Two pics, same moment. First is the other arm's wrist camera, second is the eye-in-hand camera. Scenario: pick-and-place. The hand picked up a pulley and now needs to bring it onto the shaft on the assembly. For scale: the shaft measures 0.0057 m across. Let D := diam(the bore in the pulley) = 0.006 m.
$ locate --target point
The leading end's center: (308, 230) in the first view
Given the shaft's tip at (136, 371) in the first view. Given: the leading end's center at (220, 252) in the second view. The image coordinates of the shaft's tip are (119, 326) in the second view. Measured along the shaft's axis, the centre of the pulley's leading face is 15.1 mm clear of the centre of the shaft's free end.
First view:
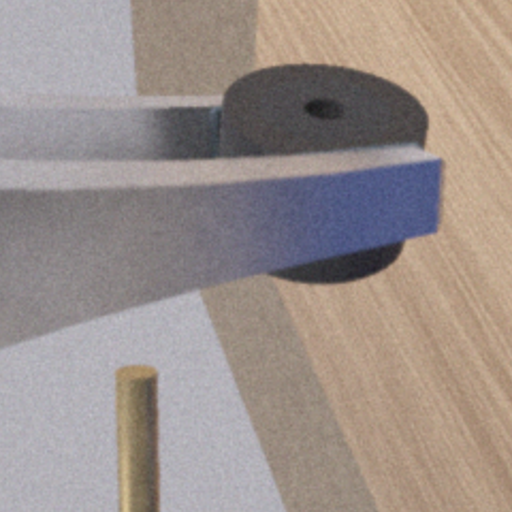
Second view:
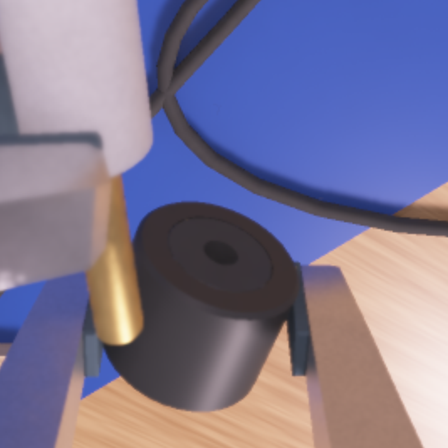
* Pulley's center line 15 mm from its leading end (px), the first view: (320, 141)
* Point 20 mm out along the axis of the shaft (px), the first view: (132, 224)
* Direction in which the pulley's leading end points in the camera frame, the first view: [-0.06, 0.79, 0.60]
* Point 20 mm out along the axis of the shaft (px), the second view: (137, 436)
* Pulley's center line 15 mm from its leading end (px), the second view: (191, 321)
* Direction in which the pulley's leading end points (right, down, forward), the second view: [0.36, -0.87, -0.34]
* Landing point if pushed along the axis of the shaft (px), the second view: (214, 177)
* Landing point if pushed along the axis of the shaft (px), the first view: (307, 327)
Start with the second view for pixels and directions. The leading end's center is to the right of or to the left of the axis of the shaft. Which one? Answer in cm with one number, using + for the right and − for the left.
1.5
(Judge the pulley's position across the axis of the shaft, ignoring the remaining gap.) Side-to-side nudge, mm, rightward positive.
-15 mm
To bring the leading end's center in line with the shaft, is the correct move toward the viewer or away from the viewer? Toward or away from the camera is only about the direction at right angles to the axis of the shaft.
Toward
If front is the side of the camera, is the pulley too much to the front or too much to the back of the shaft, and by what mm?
Too much to the back, 28 mm.
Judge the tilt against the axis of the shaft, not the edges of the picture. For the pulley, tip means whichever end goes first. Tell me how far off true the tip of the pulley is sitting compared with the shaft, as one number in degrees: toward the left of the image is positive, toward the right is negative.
-24°
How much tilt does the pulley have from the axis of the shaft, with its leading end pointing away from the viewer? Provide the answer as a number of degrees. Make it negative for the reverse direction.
1
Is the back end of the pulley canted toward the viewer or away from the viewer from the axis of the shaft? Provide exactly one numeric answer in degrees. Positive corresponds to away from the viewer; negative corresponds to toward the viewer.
-1
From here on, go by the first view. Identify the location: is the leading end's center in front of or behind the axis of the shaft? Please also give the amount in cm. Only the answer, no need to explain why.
2.0 cm behind
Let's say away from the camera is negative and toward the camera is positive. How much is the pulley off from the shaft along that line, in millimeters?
-20 mm
